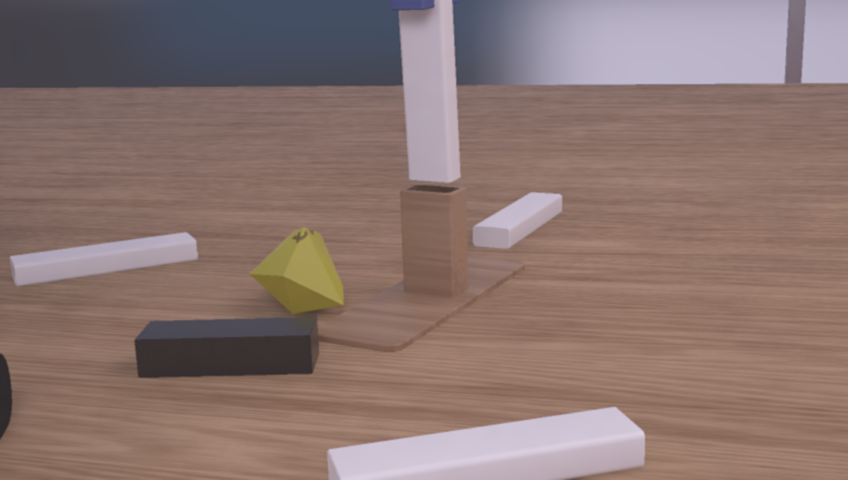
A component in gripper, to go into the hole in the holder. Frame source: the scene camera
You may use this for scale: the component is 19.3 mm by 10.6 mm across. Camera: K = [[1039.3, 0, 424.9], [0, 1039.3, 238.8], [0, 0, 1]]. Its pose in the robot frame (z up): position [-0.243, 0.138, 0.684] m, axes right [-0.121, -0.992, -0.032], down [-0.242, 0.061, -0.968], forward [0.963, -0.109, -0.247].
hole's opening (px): [433, 188]
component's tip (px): [434, 178]
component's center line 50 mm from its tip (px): [428, 53]
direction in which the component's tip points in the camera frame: [0.06, 0.95, 0.29]
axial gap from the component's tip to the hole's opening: 4.2 mm
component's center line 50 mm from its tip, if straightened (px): [431, 52]
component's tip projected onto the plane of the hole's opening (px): [435, 188]
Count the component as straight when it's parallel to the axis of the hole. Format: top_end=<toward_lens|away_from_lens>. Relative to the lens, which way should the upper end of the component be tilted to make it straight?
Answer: top_end=away_from_lens
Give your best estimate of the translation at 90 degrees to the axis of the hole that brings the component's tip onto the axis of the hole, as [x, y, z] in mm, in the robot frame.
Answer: [0.1, 0.8, 0.0]
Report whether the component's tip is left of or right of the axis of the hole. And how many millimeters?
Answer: right, 0.8 mm
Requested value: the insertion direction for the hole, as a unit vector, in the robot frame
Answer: [0.00, 0.00, -1.00]
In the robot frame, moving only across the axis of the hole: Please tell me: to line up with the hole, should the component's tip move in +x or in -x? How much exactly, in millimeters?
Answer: +x, 0.1 mm
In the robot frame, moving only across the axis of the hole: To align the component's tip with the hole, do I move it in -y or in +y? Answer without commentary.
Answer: +y
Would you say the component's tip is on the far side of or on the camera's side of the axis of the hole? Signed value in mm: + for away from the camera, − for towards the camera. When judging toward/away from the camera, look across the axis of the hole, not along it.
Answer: 0.0
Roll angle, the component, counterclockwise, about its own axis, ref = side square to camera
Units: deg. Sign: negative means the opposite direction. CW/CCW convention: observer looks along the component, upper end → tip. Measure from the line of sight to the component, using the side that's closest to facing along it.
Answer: -28
